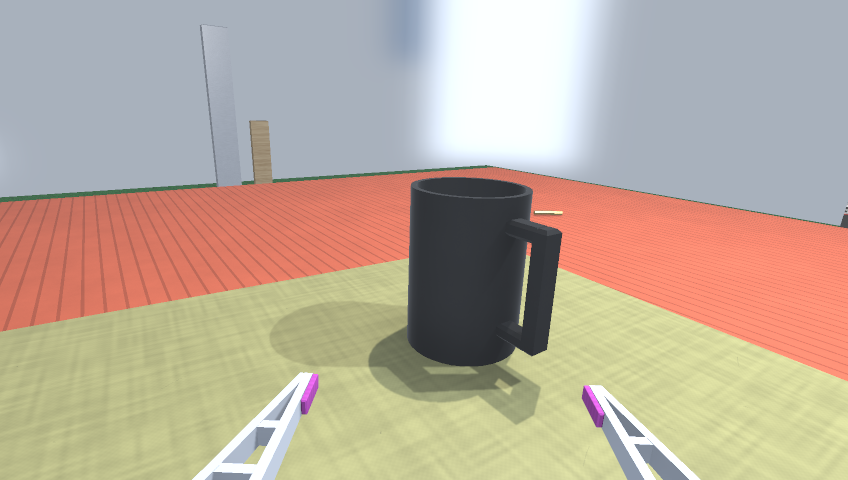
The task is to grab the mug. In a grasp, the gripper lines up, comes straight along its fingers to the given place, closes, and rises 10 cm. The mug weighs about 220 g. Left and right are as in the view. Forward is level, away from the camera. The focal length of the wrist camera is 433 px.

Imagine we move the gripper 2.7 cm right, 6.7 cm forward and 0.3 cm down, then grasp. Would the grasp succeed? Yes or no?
No

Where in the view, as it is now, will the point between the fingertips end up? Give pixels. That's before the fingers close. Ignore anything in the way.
(492, 315)

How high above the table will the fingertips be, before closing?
4.2 cm
